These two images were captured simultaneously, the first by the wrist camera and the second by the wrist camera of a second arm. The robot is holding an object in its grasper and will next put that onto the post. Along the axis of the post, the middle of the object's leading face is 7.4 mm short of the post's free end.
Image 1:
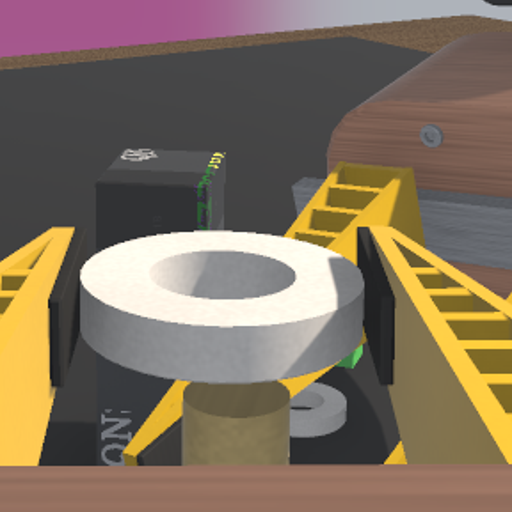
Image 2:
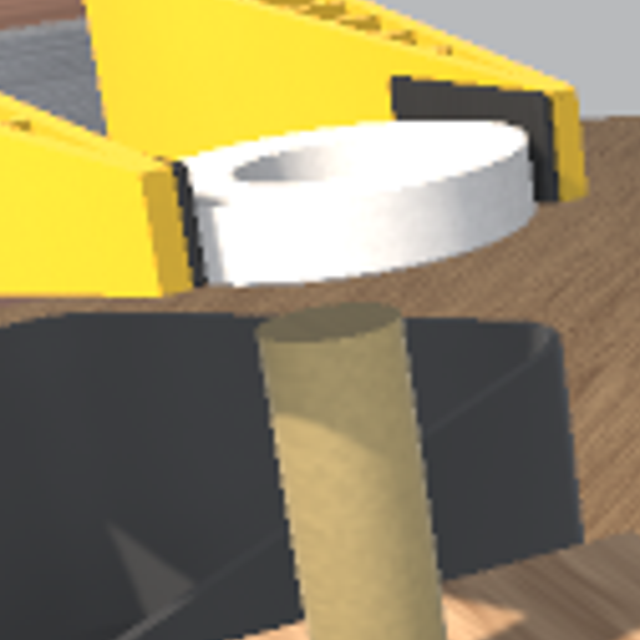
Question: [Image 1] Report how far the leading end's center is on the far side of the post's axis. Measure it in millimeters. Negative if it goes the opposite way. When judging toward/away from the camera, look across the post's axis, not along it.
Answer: +1.6
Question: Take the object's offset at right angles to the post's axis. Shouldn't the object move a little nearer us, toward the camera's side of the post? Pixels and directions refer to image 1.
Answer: Yes
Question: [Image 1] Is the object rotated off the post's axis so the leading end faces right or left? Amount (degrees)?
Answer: left, 0.8°
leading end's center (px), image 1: (221, 326)
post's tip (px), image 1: (236, 394)
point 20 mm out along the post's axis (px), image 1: (238, 222)
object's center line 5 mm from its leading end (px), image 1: (222, 283)
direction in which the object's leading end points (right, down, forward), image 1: [-0.02, 0.99, 0.15]
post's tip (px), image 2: (329, 322)
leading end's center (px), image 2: (344, 234)
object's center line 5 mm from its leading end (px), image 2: (334, 174)
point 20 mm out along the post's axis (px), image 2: (291, 83)
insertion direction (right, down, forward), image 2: [0.09, 0.93, 0.35]
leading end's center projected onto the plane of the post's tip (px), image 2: (357, 319)
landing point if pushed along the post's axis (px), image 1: (220, 388)
